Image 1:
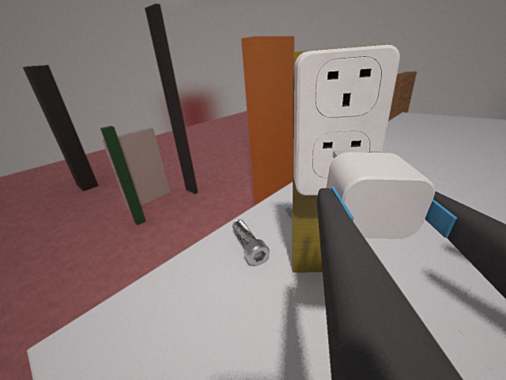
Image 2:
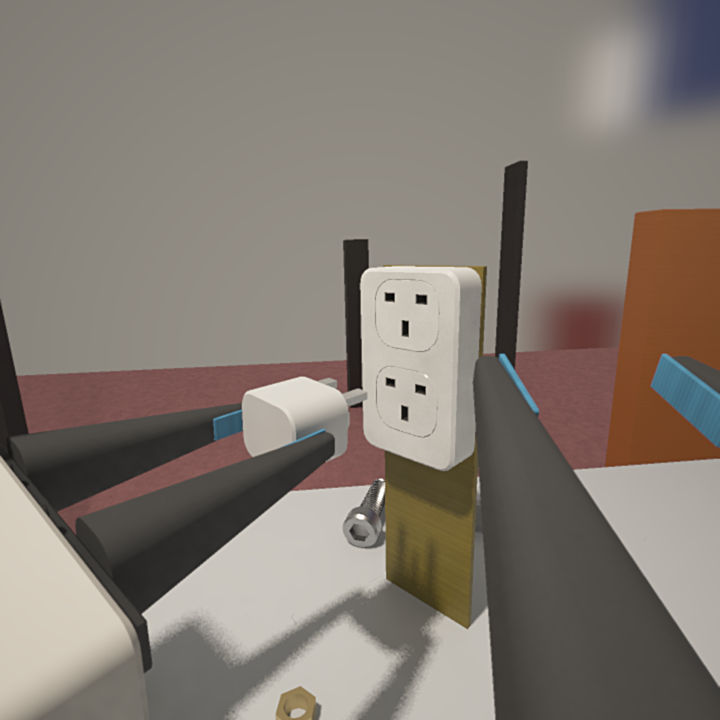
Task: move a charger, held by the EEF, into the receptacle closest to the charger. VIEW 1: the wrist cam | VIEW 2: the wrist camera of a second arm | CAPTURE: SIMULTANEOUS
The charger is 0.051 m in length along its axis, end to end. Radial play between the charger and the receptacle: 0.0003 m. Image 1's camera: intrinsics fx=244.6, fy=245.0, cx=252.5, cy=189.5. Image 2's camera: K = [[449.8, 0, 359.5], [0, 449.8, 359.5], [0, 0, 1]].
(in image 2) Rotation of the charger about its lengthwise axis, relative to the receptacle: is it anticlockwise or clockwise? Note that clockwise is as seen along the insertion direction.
clockwise
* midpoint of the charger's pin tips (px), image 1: [352, 167]
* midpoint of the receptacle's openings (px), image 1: [340, 155]
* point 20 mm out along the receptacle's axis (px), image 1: [347, 165]
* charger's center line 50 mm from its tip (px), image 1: [384, 209]
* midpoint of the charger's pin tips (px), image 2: [347, 405]
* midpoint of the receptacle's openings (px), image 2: [404, 401]
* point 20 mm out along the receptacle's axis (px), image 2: [382, 410]
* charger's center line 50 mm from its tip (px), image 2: [267, 433]
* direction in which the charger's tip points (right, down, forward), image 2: [0.70, -0.19, 0.69]
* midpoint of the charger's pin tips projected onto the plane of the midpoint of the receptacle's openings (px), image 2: [398, 386]
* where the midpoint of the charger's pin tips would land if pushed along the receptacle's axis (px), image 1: [335, 146]
